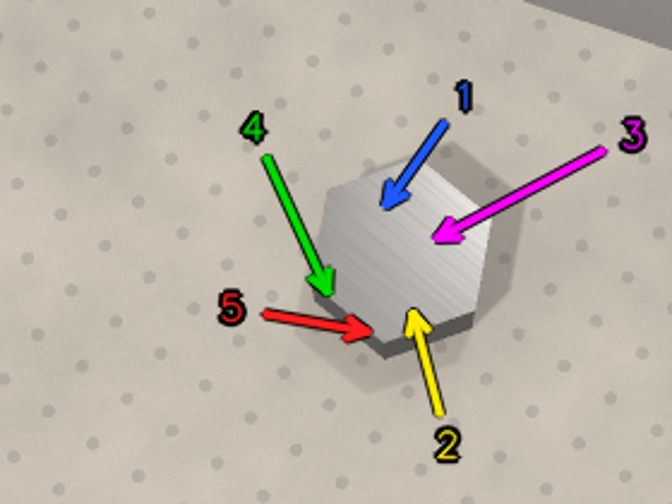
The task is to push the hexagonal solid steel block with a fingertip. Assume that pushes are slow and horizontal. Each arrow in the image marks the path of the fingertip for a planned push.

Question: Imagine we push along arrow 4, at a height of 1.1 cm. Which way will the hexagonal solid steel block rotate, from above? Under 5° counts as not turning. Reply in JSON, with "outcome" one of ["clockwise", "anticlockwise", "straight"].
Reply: {"outcome": "anticlockwise"}
